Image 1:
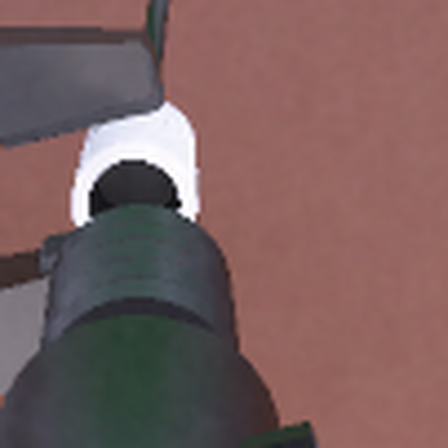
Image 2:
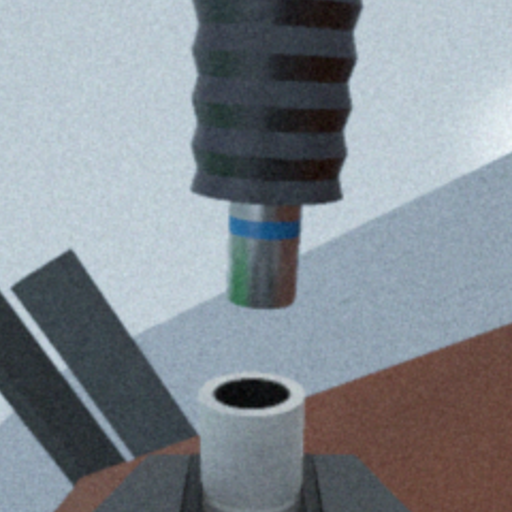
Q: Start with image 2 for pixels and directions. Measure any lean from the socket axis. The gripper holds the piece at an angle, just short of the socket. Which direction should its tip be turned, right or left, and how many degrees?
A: Right, 2.8 degrees
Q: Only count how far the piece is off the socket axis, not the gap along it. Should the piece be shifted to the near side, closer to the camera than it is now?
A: Yes
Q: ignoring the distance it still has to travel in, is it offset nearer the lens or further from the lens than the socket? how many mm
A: further from the lens, 1 mm
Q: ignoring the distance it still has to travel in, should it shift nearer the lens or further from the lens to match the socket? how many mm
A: nearer the lens, 1 mm
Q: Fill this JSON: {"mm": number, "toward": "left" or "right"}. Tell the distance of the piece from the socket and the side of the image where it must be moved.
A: {"mm": 1, "toward": "left"}
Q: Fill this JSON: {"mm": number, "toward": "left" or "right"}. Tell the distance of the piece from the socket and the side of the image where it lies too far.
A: {"mm": 1, "toward": "right"}
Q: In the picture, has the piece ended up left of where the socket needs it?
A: No
